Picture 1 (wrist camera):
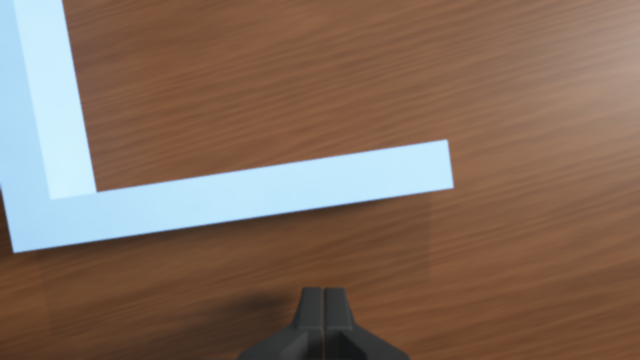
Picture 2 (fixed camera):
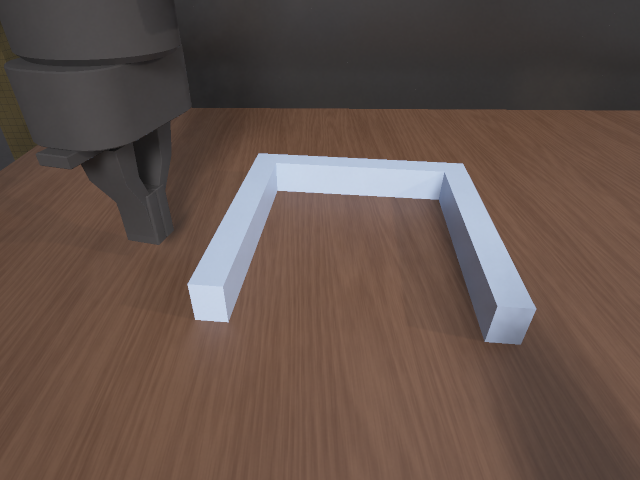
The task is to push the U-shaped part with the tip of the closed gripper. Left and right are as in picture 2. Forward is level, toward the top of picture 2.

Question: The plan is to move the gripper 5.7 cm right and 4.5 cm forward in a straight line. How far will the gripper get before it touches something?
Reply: About 4.5 cm
